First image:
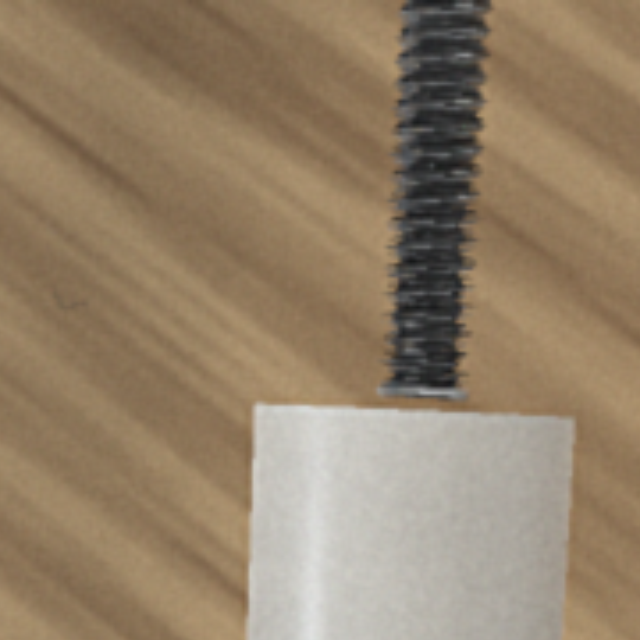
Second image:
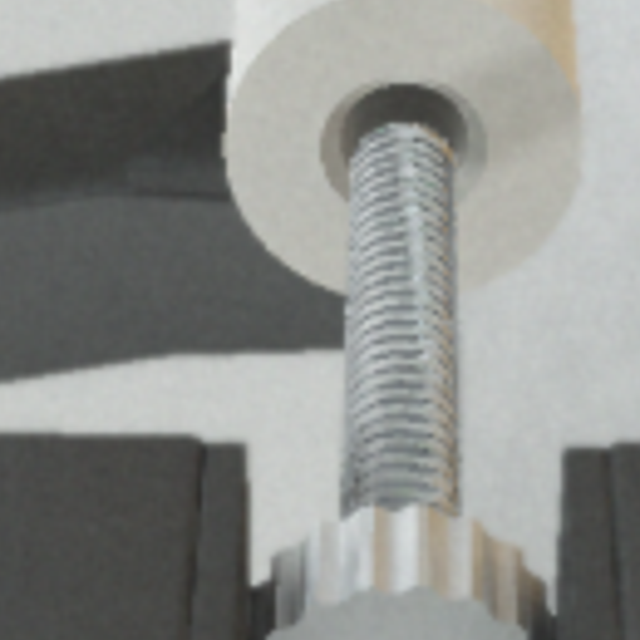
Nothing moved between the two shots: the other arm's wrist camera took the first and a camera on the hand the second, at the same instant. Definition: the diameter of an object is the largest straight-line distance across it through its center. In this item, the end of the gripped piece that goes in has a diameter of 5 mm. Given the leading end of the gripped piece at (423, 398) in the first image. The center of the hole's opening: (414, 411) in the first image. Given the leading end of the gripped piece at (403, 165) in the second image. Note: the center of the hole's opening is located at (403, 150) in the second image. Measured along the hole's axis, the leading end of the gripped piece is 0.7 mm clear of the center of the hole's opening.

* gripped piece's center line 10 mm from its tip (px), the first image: (434, 201)
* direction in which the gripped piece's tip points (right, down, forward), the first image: [-0.05, 0.98, 0.18]
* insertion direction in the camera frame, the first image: [-0.04, 0.98, 0.17]
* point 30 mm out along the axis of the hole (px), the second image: (401, 529)
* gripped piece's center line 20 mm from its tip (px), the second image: (401, 411)
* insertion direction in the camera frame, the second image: [0.02, -0.61, 0.79]
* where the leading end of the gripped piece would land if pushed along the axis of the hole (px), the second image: (403, 158)
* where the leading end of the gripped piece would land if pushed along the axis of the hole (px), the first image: (422, 411)

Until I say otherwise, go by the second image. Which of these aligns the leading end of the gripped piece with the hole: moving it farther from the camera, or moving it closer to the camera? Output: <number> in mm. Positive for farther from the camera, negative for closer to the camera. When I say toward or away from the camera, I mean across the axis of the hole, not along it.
0

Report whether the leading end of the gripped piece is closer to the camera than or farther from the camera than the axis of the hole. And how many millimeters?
0 mm
